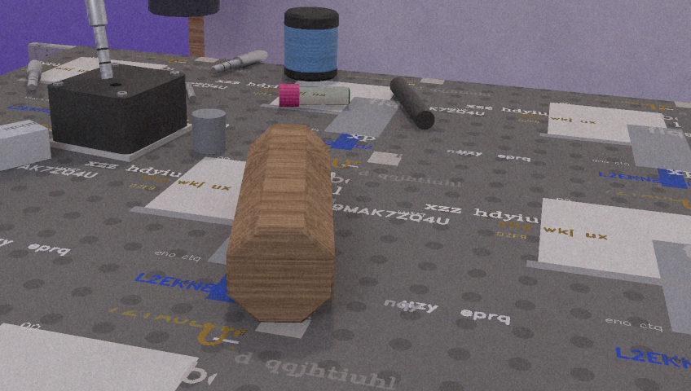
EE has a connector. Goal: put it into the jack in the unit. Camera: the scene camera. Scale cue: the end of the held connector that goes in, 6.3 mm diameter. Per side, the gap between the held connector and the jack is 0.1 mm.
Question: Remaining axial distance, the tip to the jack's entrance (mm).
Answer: 4.5 mm
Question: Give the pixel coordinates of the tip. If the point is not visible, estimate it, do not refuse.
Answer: (107, 80)
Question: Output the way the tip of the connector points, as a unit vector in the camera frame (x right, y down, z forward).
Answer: [0.12, 0.98, 0.16]
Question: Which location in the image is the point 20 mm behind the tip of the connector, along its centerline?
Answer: (101, 43)
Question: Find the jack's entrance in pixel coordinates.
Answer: (115, 84)
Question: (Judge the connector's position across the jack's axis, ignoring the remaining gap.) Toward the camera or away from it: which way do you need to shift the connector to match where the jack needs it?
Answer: Away
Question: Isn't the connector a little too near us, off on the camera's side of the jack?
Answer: Yes
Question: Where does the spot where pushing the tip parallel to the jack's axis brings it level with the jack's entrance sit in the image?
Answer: (108, 88)
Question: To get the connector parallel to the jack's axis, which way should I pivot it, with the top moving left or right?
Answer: right
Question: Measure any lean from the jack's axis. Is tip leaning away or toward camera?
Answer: toward
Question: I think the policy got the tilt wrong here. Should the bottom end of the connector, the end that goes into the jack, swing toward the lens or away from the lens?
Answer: away
